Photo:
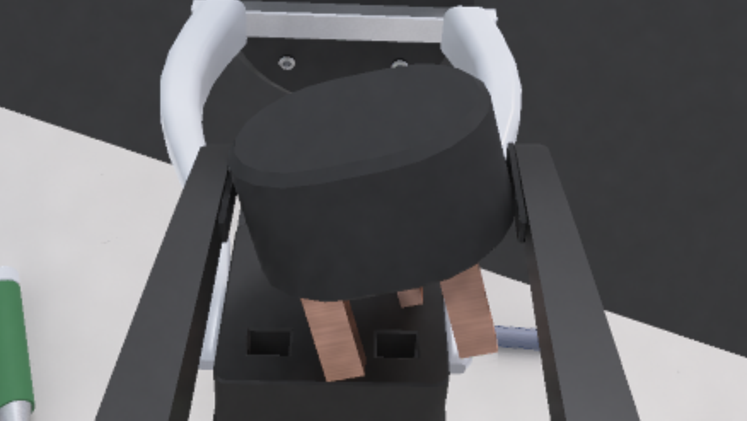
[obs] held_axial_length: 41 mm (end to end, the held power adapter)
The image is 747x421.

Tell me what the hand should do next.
Tilt the held power adapter's rear end 17° right and 14° closer to the camera, pivoting on its leading end. Move the held power adapter 14.1 mm left and 6.4 mm farther from the camera. Then guide it straight in.
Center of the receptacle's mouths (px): [334, 296]
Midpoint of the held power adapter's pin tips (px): [412, 321]
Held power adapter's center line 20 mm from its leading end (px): [385, 223]
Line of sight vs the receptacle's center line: 38°
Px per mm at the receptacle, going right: 5.5
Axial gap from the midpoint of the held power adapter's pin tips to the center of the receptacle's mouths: 3.2 mm
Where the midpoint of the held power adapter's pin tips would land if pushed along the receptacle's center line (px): [411, 333]
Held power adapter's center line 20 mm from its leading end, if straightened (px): [421, 241]
